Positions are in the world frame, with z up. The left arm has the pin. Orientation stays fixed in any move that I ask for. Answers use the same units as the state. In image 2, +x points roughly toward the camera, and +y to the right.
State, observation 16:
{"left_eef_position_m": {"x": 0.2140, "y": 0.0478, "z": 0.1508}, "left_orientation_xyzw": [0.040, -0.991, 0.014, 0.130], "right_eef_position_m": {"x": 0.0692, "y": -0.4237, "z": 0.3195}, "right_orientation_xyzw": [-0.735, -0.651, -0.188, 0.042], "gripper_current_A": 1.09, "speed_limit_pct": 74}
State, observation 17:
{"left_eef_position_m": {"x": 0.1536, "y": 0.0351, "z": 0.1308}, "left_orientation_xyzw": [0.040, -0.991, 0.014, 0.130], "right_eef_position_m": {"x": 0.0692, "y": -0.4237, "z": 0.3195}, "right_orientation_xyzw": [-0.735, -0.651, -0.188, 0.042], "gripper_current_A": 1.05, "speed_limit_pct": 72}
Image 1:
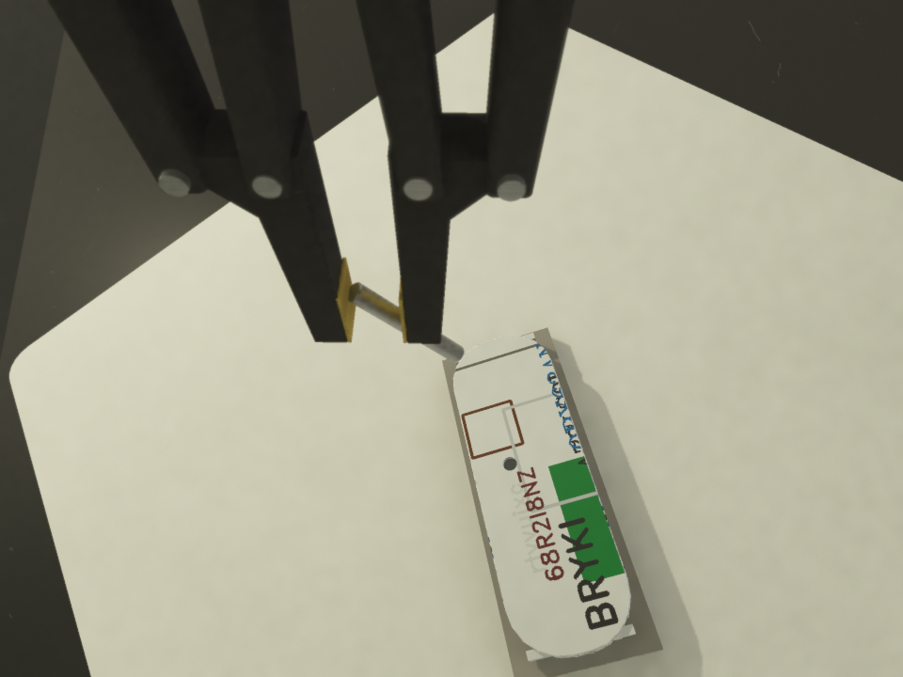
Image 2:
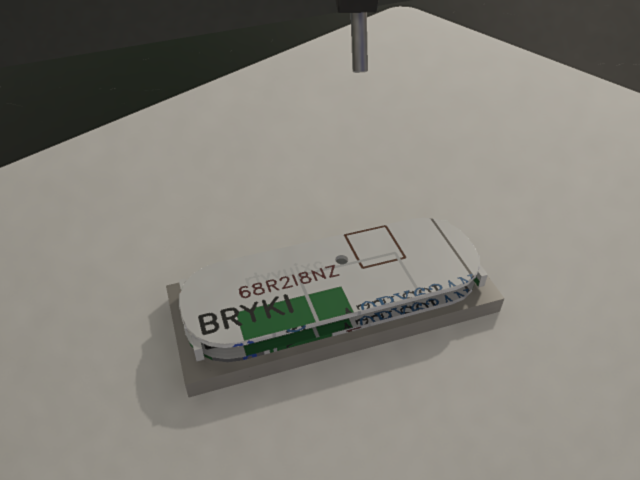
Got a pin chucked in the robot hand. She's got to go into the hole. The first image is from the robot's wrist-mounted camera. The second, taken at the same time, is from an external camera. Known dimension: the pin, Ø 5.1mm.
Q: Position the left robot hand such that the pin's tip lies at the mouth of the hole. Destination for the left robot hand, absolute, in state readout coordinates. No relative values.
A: {"x": 0.1537, "y": 0.0321, "z": 0.0440}

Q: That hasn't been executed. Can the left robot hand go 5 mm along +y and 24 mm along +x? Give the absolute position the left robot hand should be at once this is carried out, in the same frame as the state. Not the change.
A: {"x": 0.1776, "y": 0.0401, "z": 0.1308}

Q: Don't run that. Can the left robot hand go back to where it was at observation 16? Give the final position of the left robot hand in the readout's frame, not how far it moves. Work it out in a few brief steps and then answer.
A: Now at {"x": 0.1536, "y": 0.0351, "z": 0.1308}
Move by {"x": 0.0604, "y": 0.0127, "z": 0.0200}
x: 0.1536 + 0.0604 = 0.2140
y: 0.0351 + 0.0127 = 0.0478
z: 0.1308 + 0.0200 = 0.1508
=> {"x": 0.2140, "y": 0.0478, "z": 0.1508}
